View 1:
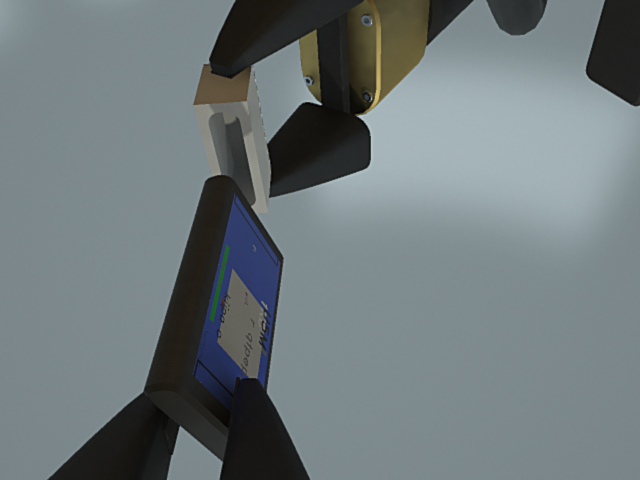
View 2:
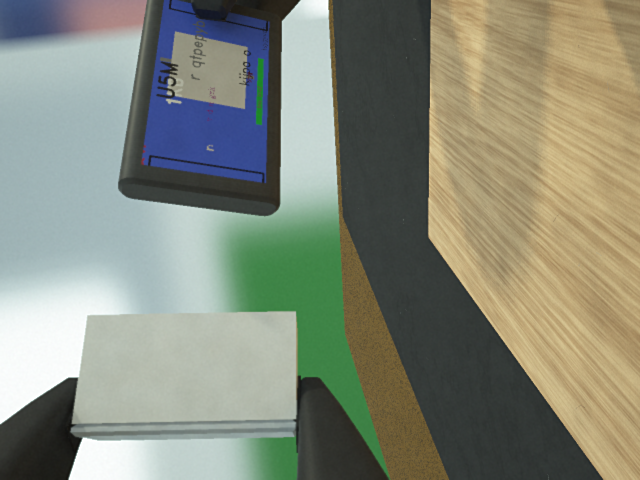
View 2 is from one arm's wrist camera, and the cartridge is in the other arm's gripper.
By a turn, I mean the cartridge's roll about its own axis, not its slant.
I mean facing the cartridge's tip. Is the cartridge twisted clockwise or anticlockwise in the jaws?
Clockwise
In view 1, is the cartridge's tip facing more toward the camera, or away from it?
Away
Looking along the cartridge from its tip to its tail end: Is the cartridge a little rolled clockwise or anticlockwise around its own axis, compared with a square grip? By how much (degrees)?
Clockwise, 20.1 degrees
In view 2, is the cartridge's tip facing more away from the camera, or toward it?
Toward
